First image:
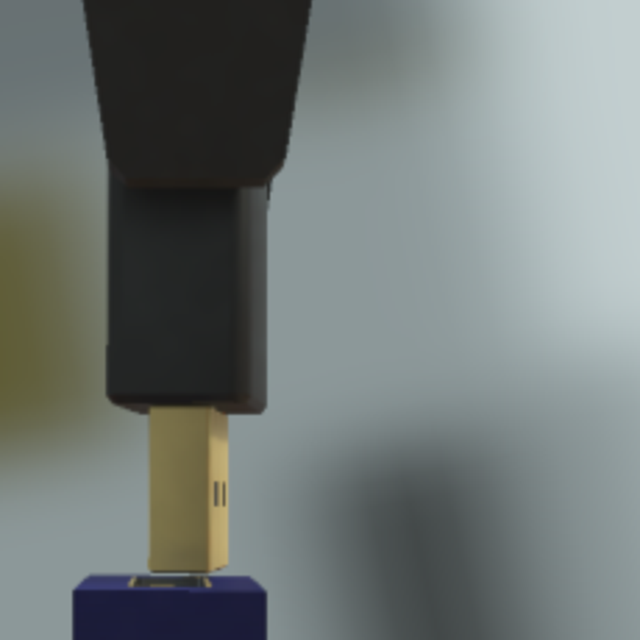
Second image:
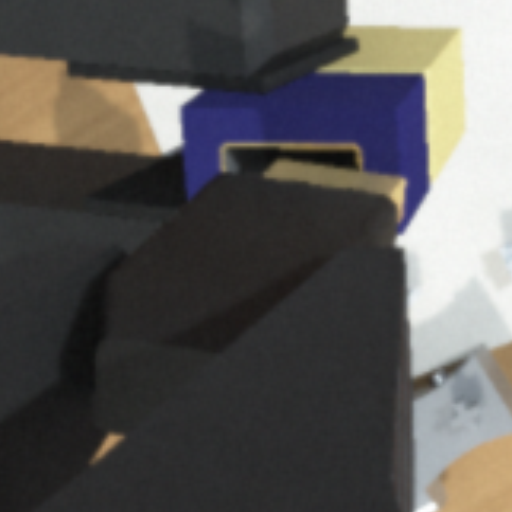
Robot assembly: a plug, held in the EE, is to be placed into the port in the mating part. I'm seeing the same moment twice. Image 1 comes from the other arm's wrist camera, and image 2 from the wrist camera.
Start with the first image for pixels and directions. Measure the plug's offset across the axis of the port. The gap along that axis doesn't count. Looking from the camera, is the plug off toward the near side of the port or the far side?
Far side
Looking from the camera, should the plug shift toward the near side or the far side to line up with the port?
Near side
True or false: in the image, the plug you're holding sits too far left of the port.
False
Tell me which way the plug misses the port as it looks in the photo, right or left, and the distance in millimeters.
Right, 1.5 millimeters
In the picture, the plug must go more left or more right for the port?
More left
